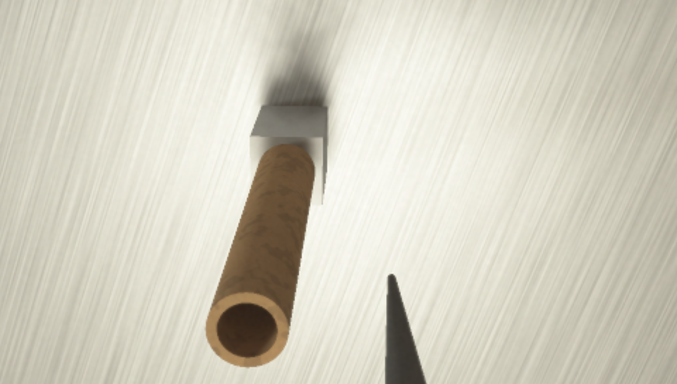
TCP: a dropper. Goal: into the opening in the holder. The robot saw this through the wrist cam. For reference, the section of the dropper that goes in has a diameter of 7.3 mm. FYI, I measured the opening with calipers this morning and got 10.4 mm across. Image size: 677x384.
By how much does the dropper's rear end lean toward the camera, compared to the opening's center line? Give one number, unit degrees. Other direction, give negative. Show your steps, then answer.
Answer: Tip at (391, 278)
30 mm back along its center line: (403, 367)
If it were straight, that would be at (395, 379)
The difference has a component of 13.3 px toward the camera
At about 6.51 px/mm, that's 13.3 / 6.51 = 2.0 mm
Its rear end leans asin(2.0 / 30) = 4° that way, so its tip points away from the camera
Answer: 4

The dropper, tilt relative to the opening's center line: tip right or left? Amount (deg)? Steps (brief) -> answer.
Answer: Tip at (391, 278)
30 mm back along its center line: (403, 367)
If it were straight, that would be at (395, 379)
The difference has a component of 6.2 px right
At about 7.31 px/mm, that's 6.2 / 7.31 = 0.8 mm
Its rear end leans asin(0.8 / 30) = 2° that way, so its tip points left
Answer: Left, 2 deg

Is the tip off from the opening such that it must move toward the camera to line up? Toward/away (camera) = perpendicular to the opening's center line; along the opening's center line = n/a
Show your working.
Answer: Tip at (391, 278), opening at (247, 330)
Gap along the axis ≈ 0.2 mm
Pushed straight in, it lands at (391, 277)
Its miss has a component of 68.0 px toward the camera
Scale that way ≈ 5.38 px/mm
Offset = 68.0 / 5.38 = 12.6 mm
Answer: No
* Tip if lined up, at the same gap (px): (247, 331)
